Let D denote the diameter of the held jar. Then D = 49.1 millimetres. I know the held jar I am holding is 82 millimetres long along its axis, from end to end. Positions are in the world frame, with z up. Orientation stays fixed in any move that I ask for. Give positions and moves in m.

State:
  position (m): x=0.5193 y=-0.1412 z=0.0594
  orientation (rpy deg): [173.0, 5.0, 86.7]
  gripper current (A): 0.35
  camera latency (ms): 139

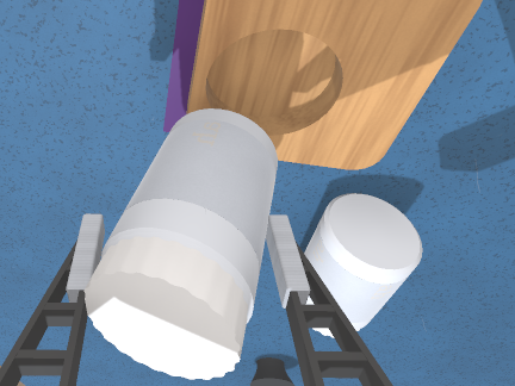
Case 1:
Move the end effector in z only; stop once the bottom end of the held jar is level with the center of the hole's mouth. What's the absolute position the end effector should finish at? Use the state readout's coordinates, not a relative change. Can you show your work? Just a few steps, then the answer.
Now at x=0.5193 y=-0.1412 z=0.0594
Move by x=0.0000 y=0.0000 z=-0.0077
x: 0.5193 + 0.0000 = 0.5193
y: -0.1412 + 0.0000 = -0.1412
z: 0.0594 - 0.0077 = 0.0517
=> x=0.5193 y=-0.1412 z=0.0517

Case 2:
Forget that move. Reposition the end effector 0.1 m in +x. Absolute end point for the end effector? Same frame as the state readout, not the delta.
x=0.6193 y=-0.1412 z=0.0594
